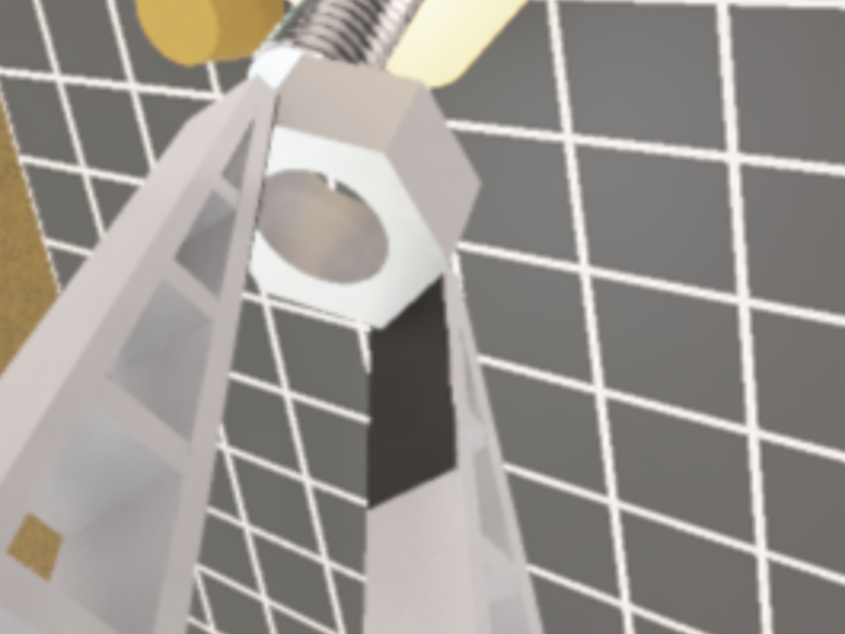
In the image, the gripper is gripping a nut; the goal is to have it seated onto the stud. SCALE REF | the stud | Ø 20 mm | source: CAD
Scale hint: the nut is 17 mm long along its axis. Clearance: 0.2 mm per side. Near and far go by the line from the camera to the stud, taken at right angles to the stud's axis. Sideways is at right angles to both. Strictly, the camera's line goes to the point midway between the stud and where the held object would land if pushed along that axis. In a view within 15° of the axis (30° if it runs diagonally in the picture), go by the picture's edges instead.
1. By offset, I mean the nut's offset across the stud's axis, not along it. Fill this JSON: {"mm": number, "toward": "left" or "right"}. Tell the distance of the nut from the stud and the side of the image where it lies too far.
{"mm": 13, "toward": "right"}
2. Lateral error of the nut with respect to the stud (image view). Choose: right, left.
Right
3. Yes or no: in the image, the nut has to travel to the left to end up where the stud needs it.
Yes
